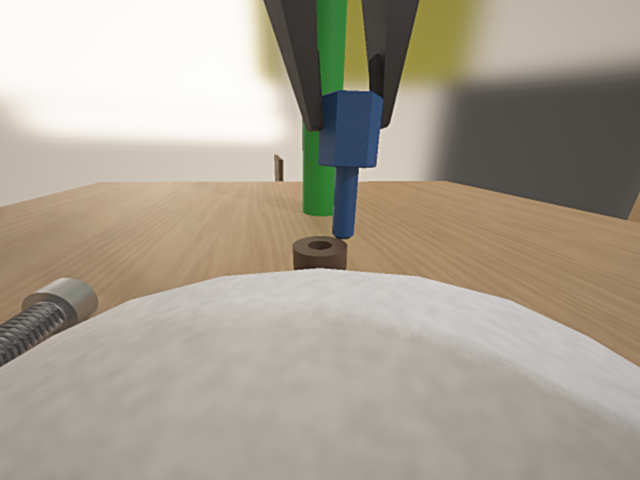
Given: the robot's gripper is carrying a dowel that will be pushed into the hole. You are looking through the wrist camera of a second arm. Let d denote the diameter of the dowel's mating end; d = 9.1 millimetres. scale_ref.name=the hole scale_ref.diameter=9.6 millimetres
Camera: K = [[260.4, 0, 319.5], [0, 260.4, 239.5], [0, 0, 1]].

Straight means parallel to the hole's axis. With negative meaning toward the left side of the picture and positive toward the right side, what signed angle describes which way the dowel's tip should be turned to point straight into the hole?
+2°

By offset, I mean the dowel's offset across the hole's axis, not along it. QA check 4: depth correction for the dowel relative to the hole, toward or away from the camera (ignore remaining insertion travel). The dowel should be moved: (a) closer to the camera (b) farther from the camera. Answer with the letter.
a

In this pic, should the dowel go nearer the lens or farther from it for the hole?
Nearer

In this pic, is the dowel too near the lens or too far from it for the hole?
Too far

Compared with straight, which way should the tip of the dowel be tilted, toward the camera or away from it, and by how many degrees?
Away from the camera, 2°

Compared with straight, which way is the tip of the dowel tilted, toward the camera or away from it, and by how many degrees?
Toward the camera, 2°

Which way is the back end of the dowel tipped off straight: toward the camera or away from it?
The back end is tipped away from the camera.

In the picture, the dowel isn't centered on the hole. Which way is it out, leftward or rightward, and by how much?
Rightward, 9.0 mm
